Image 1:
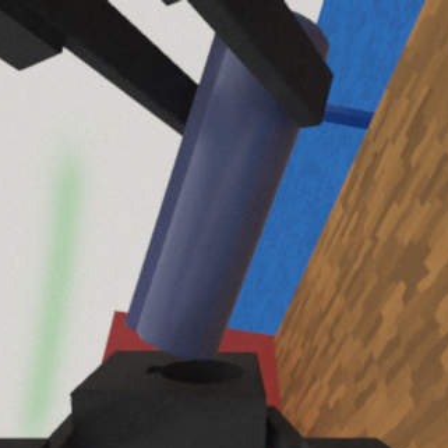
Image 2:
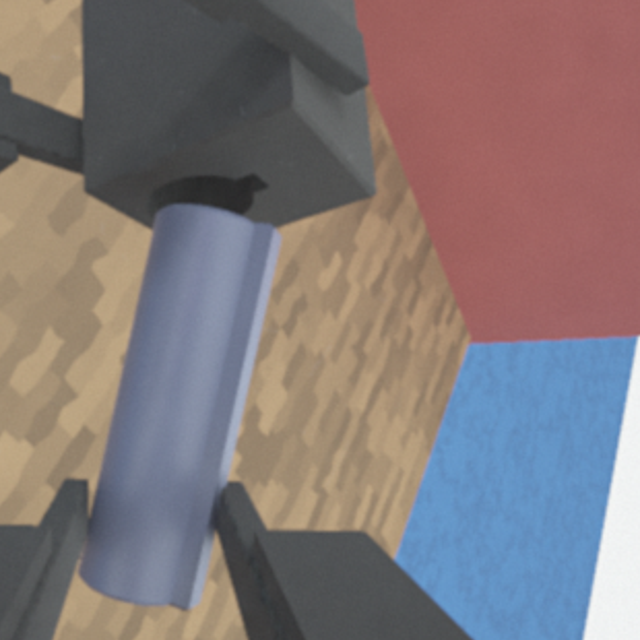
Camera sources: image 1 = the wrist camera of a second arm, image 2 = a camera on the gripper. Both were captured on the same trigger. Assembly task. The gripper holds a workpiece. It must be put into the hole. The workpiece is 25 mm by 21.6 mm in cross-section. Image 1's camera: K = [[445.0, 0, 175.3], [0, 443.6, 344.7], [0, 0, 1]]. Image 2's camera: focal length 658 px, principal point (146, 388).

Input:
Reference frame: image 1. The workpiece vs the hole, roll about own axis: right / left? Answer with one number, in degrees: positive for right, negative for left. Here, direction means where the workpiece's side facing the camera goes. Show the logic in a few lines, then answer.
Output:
Across its tip, its midline runs from (136, 329) to (216, 362)
Matched to the hole, that would run from (133, 330) to (217, 360)
So it's rolled about 12° left
=> -12
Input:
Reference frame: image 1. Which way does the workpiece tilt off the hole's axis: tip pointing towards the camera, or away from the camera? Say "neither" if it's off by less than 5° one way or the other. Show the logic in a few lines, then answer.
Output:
If it were straight, the workpiece would be seen about 77° from end-on
It's seen about 77° from end-on
Its rear end leans 77 - 77 = 0°
=> neither
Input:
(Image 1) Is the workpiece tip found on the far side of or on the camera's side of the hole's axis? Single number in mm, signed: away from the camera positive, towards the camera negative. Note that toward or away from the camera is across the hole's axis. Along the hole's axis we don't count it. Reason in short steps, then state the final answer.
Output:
Image 1: tip at (175, 345), hole at (201, 370)
Image 2: tip at (210, 221), hole at (199, 203)
Let g be the gap along the axis, d the offset away from image 1's camera, and s the offset to the right in image 1
s ≈ -6.9 mm
In image 1 it looks 6.5 mm out along the axis: 0.96 g + 0.28 d + 0.01 s = 6.5
In image 2 it looks 1.9 mm across the axis (right is positive): 0.6 d - 0.8 s = 1.9
Solving: g = 8.6 mm, d = -6.0 mm
=> -6.0
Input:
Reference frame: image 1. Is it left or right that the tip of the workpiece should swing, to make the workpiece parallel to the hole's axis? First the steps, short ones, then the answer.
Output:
Tip at (175, 345)
50 mm back along its center line: (243, 147)
If it were straight, that would be at (172, 136)
The difference has a component of 71.6 px right
At about 4.32 px/mm, that's 71.6 / 4.32 = 16.6 mm
Its rear end leans asin(16.6 / 50) = 19° that way, so its tip points left
=> right
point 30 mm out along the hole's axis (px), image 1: (201, 259)
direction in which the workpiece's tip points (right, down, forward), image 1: [-0.32, 0.92, 0.23]
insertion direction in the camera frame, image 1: [0.02, 0.97, 0.23]
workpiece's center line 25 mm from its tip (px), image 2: (183, 344)
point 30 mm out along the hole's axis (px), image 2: (206, 338)
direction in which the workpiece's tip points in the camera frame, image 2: [0.22, -0.98, -0.01]
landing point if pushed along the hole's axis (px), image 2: (208, 181)
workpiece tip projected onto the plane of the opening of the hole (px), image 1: (176, 377)
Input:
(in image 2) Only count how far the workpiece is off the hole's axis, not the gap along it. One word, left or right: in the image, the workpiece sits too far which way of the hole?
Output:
right
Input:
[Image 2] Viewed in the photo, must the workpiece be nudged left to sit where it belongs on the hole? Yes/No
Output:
Yes
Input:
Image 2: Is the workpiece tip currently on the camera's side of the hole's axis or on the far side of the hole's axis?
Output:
camera's side
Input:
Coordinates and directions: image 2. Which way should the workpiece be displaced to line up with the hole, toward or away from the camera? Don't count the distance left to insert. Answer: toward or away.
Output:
away
